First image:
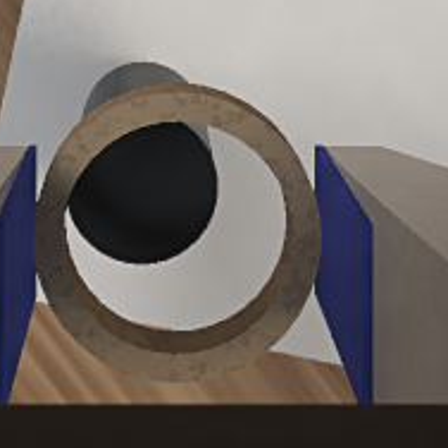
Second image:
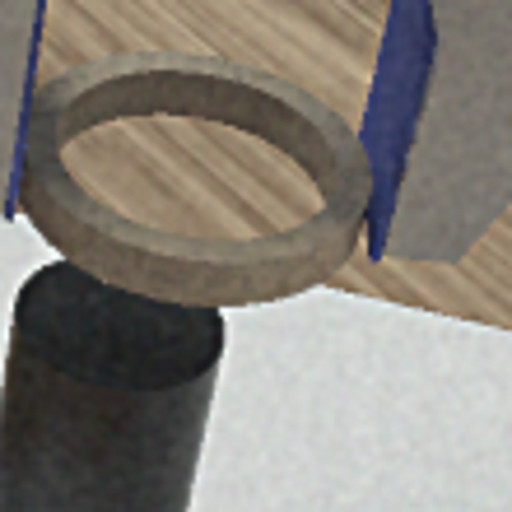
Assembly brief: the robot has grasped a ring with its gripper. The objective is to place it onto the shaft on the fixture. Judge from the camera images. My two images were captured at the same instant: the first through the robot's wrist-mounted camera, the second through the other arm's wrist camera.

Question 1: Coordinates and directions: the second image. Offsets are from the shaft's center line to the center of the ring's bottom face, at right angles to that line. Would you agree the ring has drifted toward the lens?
No
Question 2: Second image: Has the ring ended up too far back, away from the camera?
Yes
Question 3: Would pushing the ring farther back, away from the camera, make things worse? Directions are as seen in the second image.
Yes
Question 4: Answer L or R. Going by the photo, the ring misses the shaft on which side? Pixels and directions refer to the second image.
R
